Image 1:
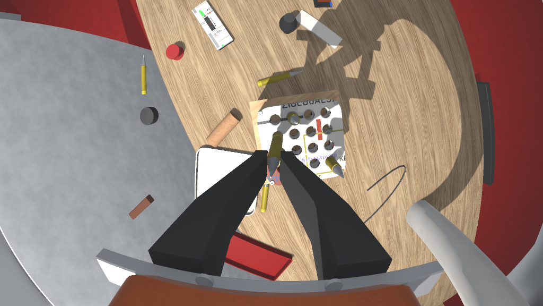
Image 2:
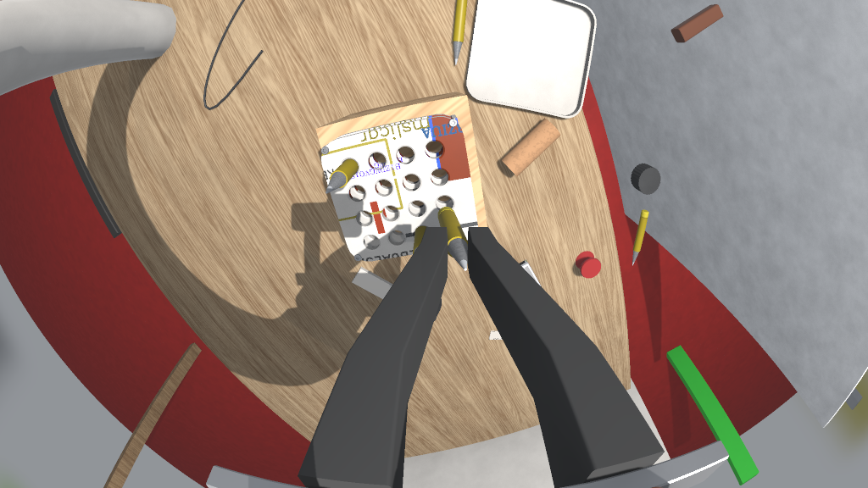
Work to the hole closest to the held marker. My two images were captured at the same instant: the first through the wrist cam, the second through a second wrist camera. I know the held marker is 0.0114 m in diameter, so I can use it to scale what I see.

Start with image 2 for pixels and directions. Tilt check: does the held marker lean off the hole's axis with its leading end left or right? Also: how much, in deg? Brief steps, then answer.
Leading end at (446, 214)
50 mm back along its center line: (455, 240)
If it were straight, that would be at (449, 250)
The difference has a component of 6.8 px right
At about 1.93 px/mm, that's 6.8 / 1.93 = 3.5 mm
Its rear end leans asin(3.5 / 50) = 4° that way, so its leading end points left
So: left, 4°
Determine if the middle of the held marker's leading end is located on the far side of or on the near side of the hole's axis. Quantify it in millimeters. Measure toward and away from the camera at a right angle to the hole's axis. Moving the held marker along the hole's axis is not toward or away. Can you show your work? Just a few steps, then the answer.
Leading end at (446, 214), hole at (444, 204)
Gap along the axis ≈ 16.7 mm
Pushed straight in, it lands at (445, 205)
Its miss has a component of 1.3 px to the far side
Scale that way ≈ 1.33 px/mm
Offset = 1.3 / 1.33 = 1.0 mm
So: far side, 1.0 mm
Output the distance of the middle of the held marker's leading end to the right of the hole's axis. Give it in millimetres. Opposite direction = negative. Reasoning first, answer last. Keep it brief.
Leading end at (446, 214), hole at (444, 204)
Gap along the axis ≈ 16.7 mm
Pushed straight in, it lands at (445, 205)
Its miss has a component of 0.5 px right
Scale that way ≈ 1.42 px/mm
Offset = 0.5 / 1.42 = 0.4 mm
So: 0.4
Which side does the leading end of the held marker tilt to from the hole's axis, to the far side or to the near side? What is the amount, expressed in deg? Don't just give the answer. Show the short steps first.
If it were straight, the held marker would be seen about 22° from end-on
It's seen about 16° from end-on
Its rear end leans 22 - 16 = 6° to the near side, so its leading end points to the far side
So: far side, 6°
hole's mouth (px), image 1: (277, 136)
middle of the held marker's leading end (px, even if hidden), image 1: (277, 138)
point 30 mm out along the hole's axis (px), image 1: (278, 142)
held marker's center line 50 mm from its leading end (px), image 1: (274, 156)
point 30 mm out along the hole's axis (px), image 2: (446, 221)
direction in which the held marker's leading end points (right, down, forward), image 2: [-0.06, -0.35, 0.94]
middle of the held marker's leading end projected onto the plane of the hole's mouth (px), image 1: (277, 135)
